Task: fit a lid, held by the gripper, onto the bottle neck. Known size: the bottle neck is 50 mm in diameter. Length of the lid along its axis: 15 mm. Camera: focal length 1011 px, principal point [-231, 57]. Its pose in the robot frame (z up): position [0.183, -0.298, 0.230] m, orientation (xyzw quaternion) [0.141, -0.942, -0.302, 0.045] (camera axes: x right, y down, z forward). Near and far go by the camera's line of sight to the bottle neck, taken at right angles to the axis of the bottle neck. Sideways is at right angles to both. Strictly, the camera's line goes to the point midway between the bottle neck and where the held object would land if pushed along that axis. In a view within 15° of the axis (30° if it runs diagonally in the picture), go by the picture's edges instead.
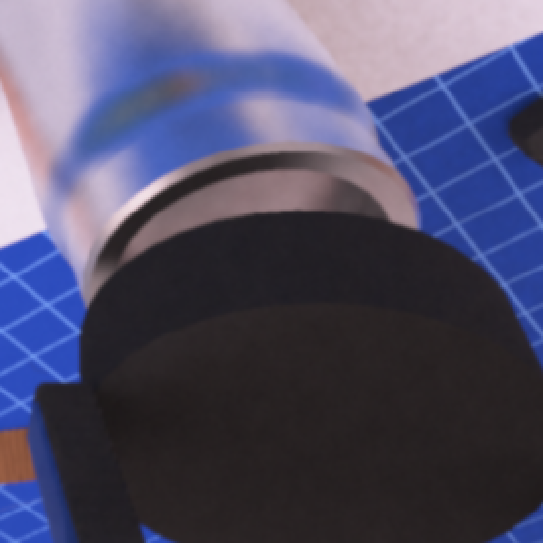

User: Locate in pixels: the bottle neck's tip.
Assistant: [249, 270]
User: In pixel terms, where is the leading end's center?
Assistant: [285, 355]
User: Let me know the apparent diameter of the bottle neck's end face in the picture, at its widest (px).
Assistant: 334 px
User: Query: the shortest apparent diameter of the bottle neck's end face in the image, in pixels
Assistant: 205 px
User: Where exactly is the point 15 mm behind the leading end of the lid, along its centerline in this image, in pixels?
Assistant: [308, 451]
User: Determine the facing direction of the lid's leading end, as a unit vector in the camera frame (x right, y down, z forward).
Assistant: [0.21, -0.57, 0.80]
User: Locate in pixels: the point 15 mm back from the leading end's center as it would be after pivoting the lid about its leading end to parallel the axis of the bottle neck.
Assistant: [335, 454]
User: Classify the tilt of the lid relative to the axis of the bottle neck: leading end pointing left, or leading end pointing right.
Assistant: Right
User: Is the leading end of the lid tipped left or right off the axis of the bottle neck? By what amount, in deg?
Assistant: Right, 10.3°
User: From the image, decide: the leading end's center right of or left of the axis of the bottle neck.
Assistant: Left
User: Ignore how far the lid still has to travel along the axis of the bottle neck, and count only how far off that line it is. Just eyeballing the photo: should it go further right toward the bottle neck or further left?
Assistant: It should go further right.
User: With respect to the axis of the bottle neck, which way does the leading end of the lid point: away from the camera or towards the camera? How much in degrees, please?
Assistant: Away, 6.6°
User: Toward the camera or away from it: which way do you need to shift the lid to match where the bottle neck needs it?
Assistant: Away
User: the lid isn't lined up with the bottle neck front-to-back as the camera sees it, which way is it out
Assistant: forward, toward the camera
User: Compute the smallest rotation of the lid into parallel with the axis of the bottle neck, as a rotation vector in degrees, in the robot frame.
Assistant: [3, -12, 0]
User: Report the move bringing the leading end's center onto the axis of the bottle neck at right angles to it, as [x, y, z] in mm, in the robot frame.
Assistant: [-3.7, 1.9, 0.0]
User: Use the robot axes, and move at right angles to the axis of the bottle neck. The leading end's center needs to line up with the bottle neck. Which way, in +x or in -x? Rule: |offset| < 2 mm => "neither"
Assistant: -x
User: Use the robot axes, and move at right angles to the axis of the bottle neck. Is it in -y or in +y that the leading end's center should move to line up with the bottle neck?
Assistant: +y
